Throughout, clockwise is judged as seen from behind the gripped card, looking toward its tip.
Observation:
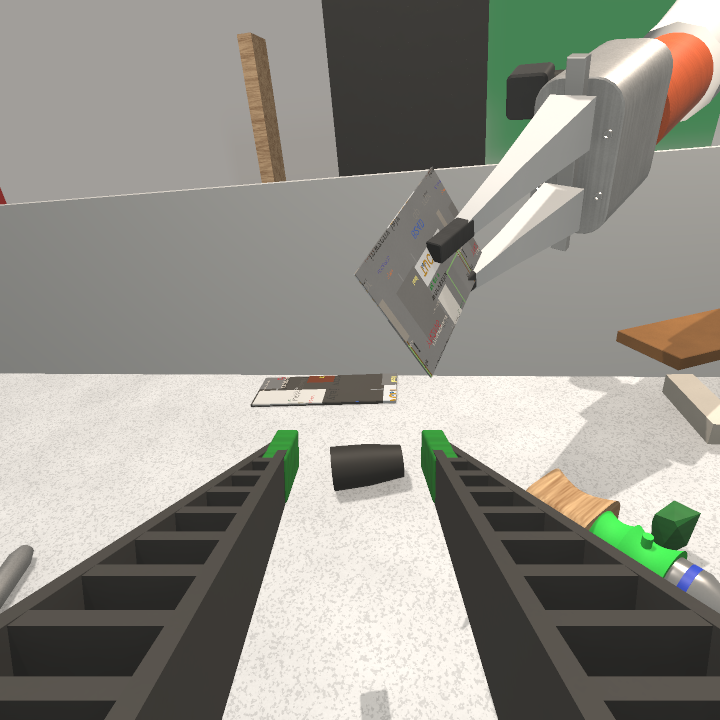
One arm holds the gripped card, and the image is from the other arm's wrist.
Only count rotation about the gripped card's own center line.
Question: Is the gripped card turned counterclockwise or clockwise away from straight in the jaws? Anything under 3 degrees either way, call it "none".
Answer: clockwise
